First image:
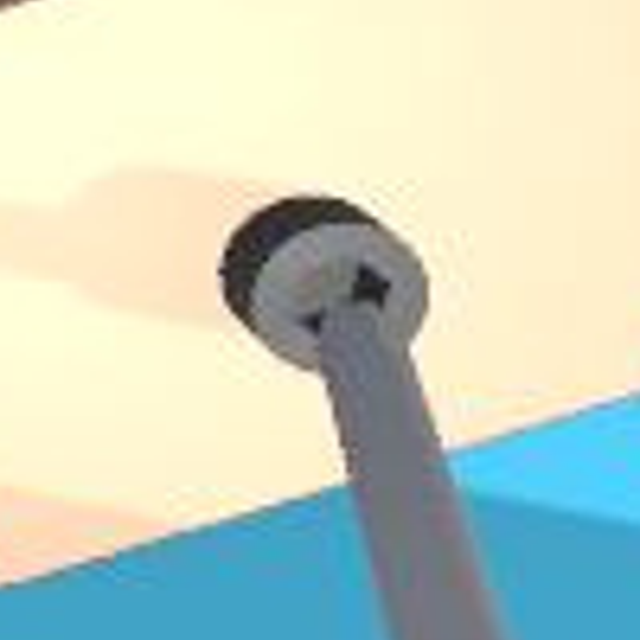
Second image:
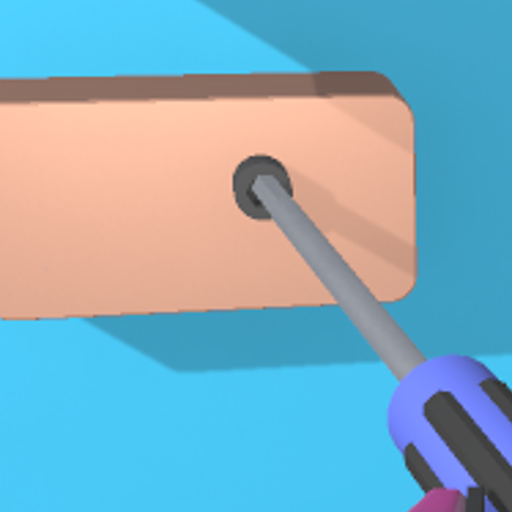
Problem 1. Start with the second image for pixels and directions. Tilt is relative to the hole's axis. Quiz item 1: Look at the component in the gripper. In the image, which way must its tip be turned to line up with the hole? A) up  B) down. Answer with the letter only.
B

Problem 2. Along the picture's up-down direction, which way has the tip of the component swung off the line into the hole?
Upward

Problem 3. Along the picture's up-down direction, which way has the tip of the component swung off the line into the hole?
Upward

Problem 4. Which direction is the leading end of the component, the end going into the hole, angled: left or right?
left

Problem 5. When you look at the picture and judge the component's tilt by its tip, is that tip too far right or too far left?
The tip is too far left.

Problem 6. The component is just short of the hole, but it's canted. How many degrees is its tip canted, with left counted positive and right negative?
+11°

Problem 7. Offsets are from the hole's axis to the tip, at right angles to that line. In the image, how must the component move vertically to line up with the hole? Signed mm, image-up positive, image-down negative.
-1.3 mm

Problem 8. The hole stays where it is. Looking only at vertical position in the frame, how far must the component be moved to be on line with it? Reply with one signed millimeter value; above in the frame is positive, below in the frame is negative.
-1.3 mm
